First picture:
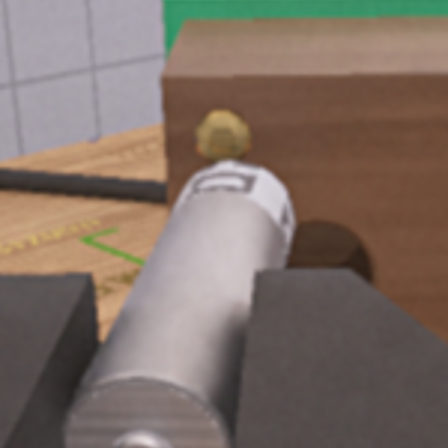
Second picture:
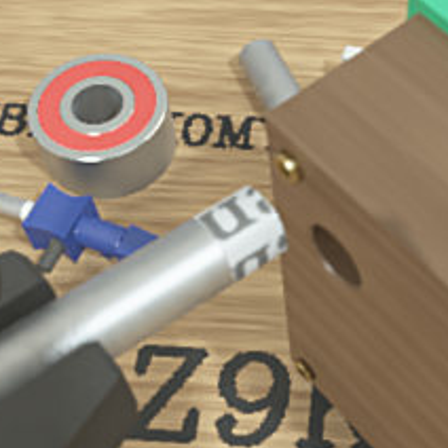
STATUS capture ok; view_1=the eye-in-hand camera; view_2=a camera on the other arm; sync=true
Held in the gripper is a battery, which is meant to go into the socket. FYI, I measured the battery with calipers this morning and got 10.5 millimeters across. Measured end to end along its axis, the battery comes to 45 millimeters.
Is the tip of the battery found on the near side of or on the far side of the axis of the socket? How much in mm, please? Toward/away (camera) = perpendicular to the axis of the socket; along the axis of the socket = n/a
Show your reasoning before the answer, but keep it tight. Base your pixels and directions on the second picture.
The second picture: tip at (267, 217), socket at (334, 257)
The first picture: tip at (236, 217), socket at (316, 279)
Let g be the gap along the axis, d the offset away from the second picture's camera, and s the offset downward in the second picture
s ≈ -10.1 mm
In the second picture it looks 4.0 mm out along the axis: 0.94 g + 0.33 d + 0.01 s = 4.0
In the first picture it looks -5.8 mm out along the axis: 0.36 g + 0.83 d + 0.43 s = -5.8
Solving: g = 5.9 mm, d = -4.3 mm
Answer: 4.3 mm to the near side

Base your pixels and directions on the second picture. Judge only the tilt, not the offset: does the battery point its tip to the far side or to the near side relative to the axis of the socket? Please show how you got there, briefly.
If it were straight, the battery would be seen about 73° from end-on
It's seen about 75° from end-on
Its rear end leans 75 - 73 = 2° to the far side, so its tip points to the near side
Answer: Near side

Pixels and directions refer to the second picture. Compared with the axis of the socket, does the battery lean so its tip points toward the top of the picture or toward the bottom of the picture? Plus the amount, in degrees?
4° down

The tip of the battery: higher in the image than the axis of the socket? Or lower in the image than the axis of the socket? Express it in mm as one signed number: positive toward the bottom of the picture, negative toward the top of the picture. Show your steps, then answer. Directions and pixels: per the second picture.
Tip at (267, 217), socket at (334, 257)
Gap along the axis ≈ 5.9 mm
Pushed straight in, it lands at (300, 194)
Its miss has a component of 70.9 px toward the top of the picture
Scale that way ≈ 7.01 px/mm
Offset = 70.9 / 7.01 = 10.1 mm
Answer: -10.1
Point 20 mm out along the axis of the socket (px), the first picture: (319, 367)
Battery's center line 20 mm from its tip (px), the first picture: (204, 301)
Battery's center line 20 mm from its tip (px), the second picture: (141, 295)
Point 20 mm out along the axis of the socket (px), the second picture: (224, 341)
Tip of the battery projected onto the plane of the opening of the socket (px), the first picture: (239, 197)

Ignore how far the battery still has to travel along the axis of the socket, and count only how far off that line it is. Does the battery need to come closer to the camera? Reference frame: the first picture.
No.
